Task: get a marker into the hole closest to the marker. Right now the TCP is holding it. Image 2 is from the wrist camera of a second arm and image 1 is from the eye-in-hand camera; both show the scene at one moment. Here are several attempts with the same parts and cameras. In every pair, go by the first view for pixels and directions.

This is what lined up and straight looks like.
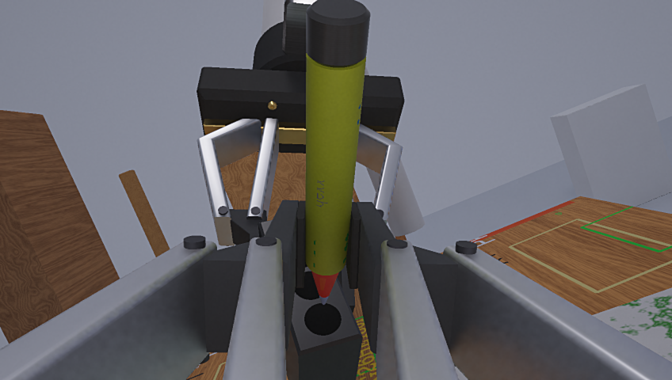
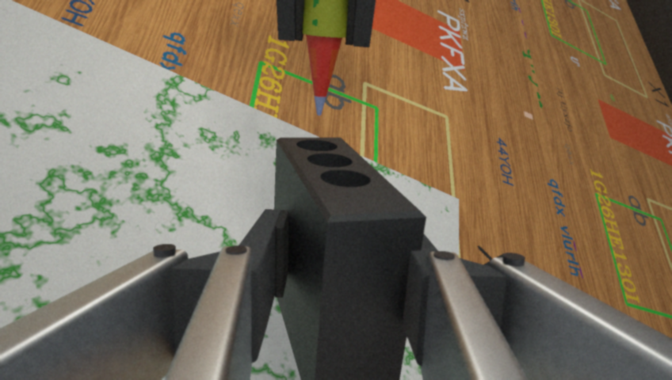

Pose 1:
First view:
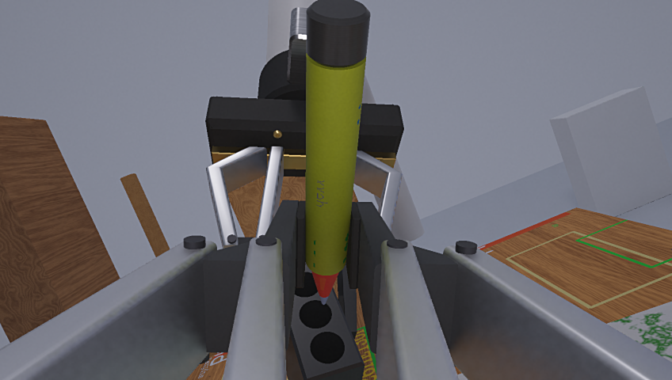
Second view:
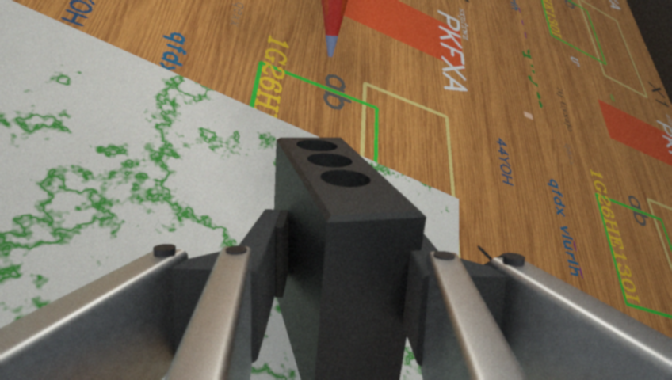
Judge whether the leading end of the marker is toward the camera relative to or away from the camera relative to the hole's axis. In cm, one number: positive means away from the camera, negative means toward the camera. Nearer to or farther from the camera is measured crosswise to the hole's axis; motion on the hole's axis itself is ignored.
+0.10
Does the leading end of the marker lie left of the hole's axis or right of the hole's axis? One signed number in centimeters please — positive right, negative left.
-0.24
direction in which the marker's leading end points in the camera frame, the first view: [-0.05, 0.74, 0.67]
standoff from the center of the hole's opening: 2.87 cm
